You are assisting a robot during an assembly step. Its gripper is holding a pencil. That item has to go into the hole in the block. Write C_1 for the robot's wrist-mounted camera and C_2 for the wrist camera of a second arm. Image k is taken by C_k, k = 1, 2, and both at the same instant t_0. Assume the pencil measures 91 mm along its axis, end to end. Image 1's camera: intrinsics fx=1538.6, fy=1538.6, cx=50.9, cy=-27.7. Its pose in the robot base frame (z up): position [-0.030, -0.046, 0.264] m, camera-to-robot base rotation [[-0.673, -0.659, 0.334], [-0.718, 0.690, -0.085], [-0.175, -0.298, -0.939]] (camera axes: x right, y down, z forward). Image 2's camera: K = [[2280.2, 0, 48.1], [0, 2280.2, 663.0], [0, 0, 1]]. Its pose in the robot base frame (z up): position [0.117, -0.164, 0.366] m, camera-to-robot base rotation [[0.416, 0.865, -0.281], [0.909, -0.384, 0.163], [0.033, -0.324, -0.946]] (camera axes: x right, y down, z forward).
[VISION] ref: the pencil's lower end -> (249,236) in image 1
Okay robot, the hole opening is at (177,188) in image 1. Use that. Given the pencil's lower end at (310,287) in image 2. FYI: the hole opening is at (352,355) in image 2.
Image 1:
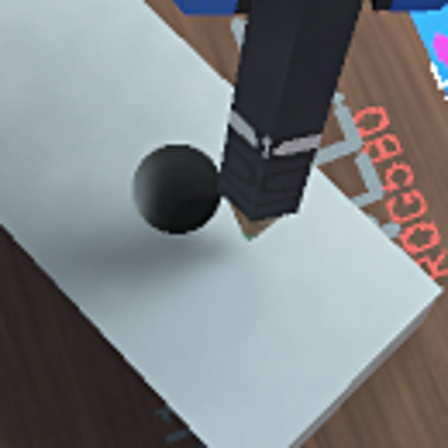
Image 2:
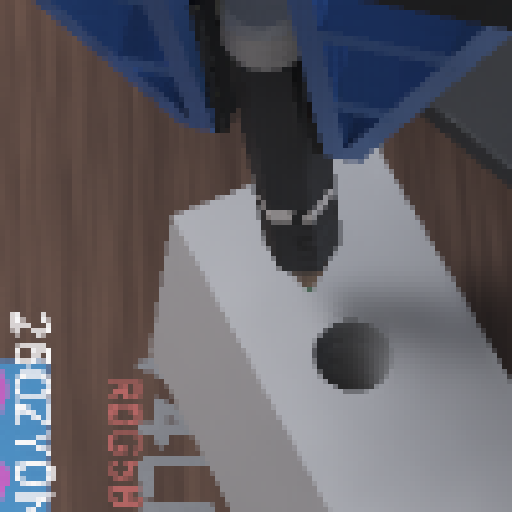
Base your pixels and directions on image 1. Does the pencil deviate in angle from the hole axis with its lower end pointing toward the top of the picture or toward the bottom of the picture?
Down

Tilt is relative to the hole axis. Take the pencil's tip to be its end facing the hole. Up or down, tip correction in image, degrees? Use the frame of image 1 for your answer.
Up 12°

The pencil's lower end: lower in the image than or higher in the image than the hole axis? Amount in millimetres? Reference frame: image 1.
7 mm lower

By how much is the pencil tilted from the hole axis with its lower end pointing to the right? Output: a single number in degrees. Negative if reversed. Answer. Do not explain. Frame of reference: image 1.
-8

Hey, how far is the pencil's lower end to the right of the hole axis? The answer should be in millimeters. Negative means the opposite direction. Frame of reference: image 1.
9
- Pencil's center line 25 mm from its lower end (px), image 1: (268,156)
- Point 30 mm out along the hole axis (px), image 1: (149,141)
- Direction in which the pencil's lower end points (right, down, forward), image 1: [0.03, 0.49, 0.87]
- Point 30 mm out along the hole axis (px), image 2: (389,251)
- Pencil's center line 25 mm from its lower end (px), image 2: (299,223)
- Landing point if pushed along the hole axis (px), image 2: (306,298)
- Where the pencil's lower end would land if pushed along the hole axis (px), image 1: (250,240)

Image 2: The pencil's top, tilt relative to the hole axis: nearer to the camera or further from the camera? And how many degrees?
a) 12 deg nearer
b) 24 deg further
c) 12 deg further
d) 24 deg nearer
a
